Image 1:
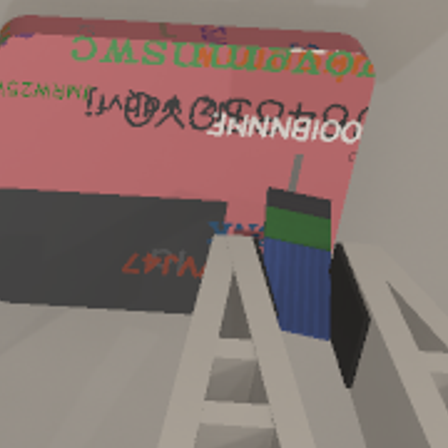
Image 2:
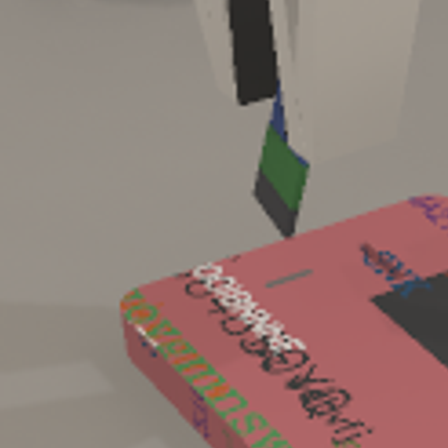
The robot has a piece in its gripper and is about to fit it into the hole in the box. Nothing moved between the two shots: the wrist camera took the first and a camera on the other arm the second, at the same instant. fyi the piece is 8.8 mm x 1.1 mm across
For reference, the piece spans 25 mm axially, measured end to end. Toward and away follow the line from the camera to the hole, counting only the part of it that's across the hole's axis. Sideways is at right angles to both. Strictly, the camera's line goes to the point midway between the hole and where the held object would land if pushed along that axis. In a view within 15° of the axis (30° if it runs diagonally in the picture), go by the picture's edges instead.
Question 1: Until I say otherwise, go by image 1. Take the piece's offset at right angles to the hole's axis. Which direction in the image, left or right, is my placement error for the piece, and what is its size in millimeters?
Right, 6.4 mm

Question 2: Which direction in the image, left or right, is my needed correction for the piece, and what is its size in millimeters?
Left, 6.4 mm

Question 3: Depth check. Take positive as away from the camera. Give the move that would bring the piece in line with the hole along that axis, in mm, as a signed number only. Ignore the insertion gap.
+12.6

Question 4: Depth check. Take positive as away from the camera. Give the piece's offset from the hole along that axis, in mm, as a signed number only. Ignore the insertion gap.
-12.6

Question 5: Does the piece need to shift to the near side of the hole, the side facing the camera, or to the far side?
far

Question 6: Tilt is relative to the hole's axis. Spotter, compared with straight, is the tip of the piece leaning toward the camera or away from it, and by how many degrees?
Toward the camera, 6.7°

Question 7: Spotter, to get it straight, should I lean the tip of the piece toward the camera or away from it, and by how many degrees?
Away from the camera, 6.7°

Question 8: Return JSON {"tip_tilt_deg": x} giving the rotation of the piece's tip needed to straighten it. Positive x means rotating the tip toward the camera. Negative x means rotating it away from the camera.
{"tip_tilt_deg": -6.7}

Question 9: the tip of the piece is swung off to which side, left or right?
right
